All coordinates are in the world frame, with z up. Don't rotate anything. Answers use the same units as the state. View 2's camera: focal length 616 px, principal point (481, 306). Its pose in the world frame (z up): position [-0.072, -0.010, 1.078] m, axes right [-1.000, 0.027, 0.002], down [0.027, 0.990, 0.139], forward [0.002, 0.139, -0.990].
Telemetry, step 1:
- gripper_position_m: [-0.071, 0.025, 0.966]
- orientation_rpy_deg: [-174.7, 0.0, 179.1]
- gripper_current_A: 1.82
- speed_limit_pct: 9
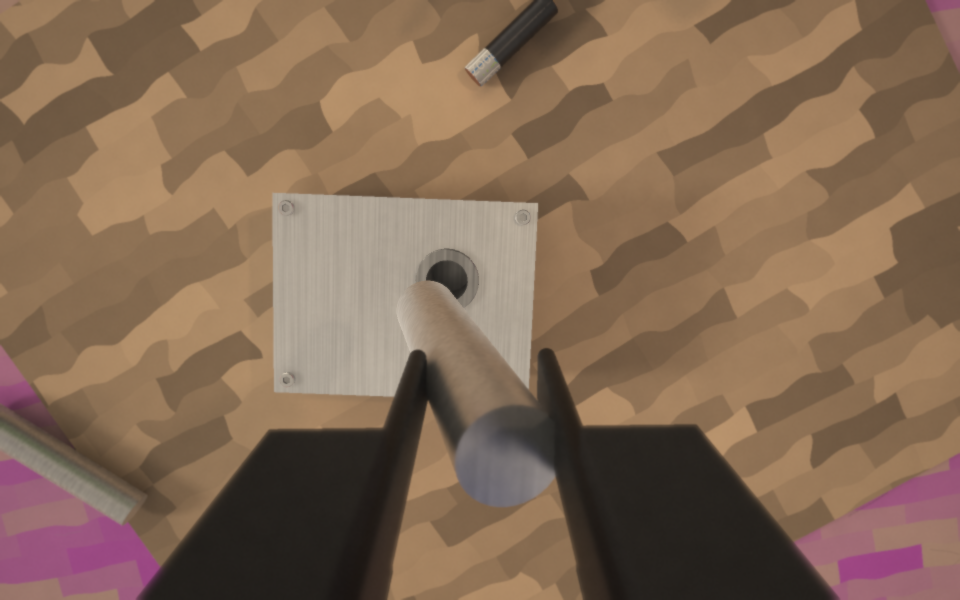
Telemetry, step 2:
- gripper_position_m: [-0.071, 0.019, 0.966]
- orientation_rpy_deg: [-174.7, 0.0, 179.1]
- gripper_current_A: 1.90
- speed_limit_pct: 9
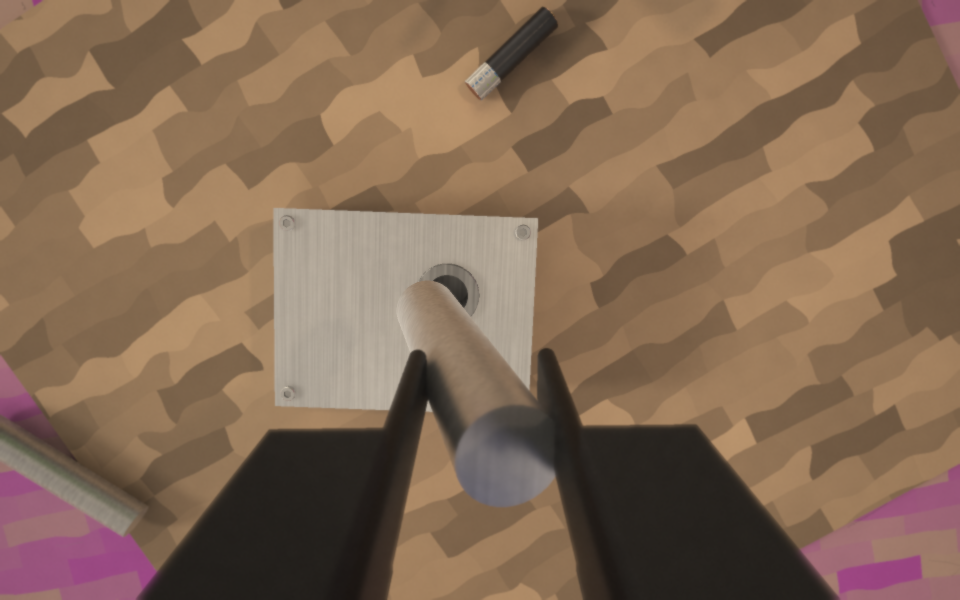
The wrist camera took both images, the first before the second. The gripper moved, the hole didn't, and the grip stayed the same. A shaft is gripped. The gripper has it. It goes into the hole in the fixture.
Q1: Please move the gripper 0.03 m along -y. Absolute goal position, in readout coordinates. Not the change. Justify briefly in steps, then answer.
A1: Now at [-0.071, 0.019, 0.966]
Move by [0.000, -0.030, 0.000]
x: -0.071 + 0.000 = -0.071
y: 0.019 - 0.030 = -0.011
z: 0.966 + 0.000 = 0.966
Answer: [-0.071, -0.011, 0.966]
